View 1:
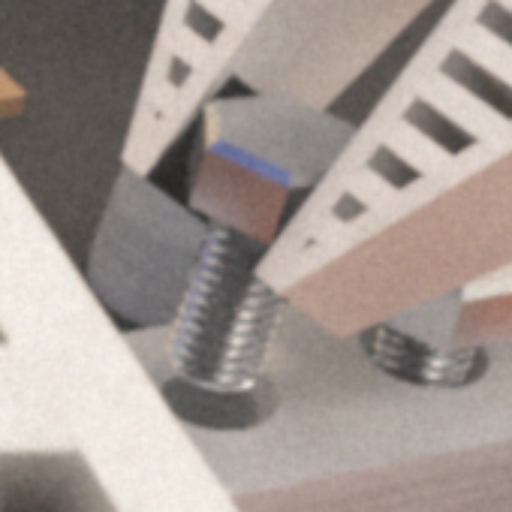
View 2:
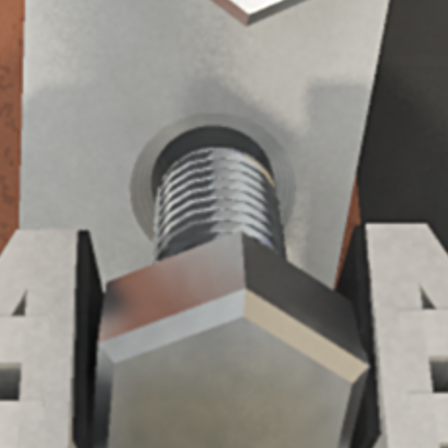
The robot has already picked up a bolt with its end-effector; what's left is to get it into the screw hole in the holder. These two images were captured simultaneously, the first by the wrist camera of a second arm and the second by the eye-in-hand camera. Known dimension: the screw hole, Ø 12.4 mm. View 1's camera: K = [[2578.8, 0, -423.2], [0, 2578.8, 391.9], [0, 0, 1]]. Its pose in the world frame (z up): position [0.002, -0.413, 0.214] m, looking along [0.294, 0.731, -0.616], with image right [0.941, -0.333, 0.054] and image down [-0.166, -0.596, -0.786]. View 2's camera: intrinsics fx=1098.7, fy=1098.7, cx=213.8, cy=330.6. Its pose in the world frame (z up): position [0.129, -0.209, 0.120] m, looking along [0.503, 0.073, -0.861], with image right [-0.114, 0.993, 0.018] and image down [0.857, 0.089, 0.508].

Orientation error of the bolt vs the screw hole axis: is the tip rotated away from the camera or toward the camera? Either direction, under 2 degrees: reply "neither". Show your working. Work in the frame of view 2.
If it were straight, the bolt would be seen about 24° from end-on
It's seen about 28° from end-on
Its rear end leans 28 - 24 = 4° away from the camera, so its tip points toward the camera
=> Toward
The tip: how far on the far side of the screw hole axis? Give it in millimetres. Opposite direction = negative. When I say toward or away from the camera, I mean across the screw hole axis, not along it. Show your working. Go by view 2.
View 2: tip at [217, 201], screw hole at [212, 192]
View 1: tip at [212, 365], screw hole at [212, 389]
Let g be the gap along the axis, d the offset away from view 2's camera, and s the offset to the right in view 2
s ≈ 0.4 mm
In view 2 it looks 0.9 mm out along the axis: 0.4 g + 0.92 d = 0.9
In view 1 it looks 2.9 mm out along the axis: 0.81 g + 0.43 d + 0.39 s = 2.9
Solving: g = 3.7 mm, d = -0.6 mm
=> -0.6
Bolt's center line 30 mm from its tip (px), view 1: [279, 160]
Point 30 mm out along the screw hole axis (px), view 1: [264, 190]
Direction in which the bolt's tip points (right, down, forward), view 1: [-0.12, 0.80, 0.59]
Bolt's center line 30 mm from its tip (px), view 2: [224, 393]
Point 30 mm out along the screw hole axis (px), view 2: [219, 350]
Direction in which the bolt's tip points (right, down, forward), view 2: [-0.02, -0.57, 0.82]
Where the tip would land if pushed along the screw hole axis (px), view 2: [216, 185]
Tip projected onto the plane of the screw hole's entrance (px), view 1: [206, 389]
